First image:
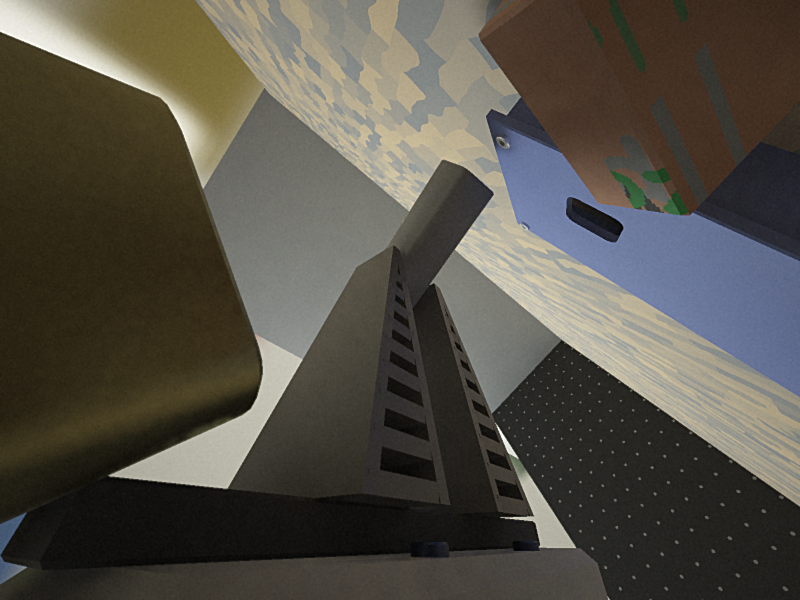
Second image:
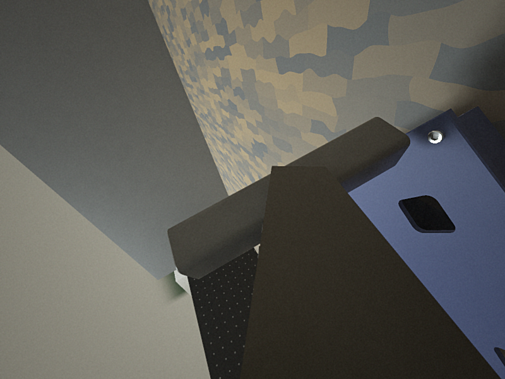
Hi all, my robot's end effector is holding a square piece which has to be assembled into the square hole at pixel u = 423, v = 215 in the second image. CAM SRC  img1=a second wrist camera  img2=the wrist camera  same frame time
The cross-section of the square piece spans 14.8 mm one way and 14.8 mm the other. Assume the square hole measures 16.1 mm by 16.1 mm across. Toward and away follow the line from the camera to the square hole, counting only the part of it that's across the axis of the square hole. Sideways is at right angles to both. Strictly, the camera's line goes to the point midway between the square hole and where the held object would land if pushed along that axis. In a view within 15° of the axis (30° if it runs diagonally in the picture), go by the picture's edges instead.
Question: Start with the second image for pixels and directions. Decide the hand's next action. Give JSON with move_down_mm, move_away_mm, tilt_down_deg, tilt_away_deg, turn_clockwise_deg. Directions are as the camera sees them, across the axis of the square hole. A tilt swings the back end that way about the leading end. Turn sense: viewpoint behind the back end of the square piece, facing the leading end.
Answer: {"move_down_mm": 28.7, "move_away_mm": 20.4, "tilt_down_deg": 2, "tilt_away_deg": -8, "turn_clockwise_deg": 25}
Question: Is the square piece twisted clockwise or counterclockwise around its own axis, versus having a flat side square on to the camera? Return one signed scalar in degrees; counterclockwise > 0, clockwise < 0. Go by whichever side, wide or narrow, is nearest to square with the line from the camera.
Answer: 26
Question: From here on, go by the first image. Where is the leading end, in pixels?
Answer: [468, 176]
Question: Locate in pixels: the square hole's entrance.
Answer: [592, 220]
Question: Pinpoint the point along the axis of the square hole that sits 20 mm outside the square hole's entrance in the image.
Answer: [542, 276]
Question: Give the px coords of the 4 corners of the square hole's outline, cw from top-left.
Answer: [567, 193], [625, 224], [614, 245], [565, 217]
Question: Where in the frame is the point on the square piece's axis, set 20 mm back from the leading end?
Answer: [429, 233]
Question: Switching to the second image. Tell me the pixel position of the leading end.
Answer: [384, 142]
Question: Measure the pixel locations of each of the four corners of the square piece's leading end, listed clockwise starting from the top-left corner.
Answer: [375, 113], [414, 138], [393, 169], [362, 144]
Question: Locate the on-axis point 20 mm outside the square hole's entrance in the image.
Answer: [388, 240]
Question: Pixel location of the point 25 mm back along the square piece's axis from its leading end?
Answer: [324, 176]
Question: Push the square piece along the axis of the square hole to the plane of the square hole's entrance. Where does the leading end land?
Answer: [405, 130]
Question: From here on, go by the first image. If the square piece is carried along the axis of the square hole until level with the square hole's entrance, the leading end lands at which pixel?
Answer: [491, 146]
